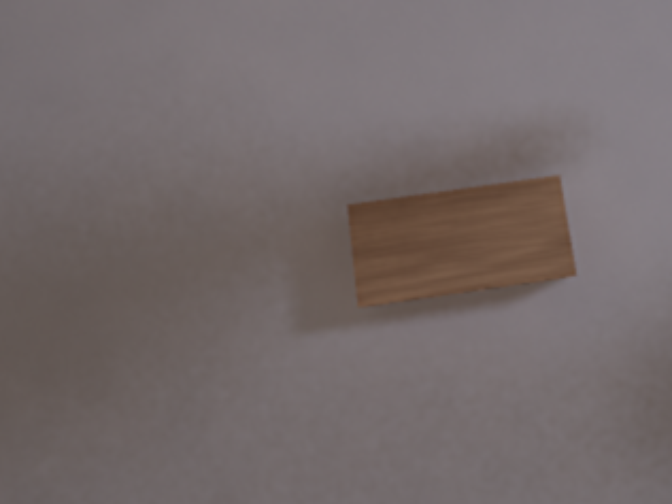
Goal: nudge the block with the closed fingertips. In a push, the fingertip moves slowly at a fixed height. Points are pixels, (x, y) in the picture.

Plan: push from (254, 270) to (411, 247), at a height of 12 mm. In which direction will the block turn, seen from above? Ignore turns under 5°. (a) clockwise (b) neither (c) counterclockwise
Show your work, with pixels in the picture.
In the picture, it goes mostly right.
The center of mass is at (461, 242).
The push's line passes through the center of mass.
Pushing right, through the center of mass, slides it with almost no turn.
Answer: b
